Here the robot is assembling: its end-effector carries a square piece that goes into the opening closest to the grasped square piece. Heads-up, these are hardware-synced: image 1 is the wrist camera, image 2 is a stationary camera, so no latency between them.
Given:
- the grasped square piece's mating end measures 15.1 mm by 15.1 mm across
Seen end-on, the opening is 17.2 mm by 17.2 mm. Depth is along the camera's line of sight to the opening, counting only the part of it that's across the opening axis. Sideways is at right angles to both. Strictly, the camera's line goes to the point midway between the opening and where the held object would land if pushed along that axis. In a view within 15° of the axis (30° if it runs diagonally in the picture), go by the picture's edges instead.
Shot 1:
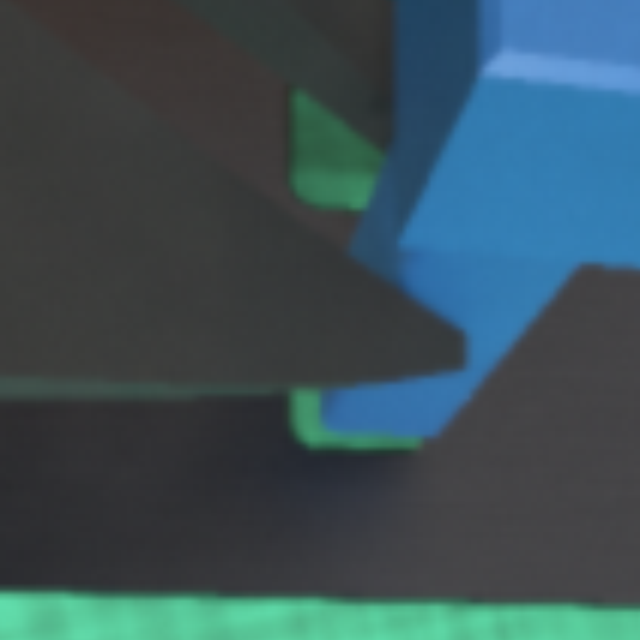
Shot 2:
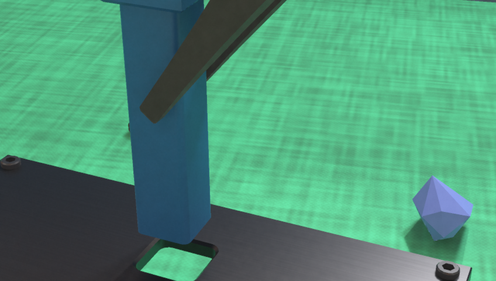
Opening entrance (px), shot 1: (361, 380)
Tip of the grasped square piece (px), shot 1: (381, 374)
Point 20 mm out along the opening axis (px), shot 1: (389, 333)
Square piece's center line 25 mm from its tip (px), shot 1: (424, 301)
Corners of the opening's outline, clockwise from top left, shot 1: (293, 308), (427, 318), (427, 449), (294, 443)
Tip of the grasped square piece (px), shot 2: (174, 223)
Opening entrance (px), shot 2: (176, 256)
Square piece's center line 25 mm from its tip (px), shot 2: (170, 140)
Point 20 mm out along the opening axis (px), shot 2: (174, 191)
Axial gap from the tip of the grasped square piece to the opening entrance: 9 mm
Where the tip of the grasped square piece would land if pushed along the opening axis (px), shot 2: (175, 252)
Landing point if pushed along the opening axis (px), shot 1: (369, 393)
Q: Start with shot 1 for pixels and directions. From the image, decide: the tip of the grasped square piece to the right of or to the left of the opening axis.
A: Right
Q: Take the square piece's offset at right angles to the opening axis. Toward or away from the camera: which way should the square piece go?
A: Away from the camera
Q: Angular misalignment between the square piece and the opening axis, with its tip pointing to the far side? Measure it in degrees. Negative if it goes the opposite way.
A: -2
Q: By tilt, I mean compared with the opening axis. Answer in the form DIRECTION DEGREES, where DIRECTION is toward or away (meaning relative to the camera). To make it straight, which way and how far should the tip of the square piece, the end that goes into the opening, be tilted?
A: away 2
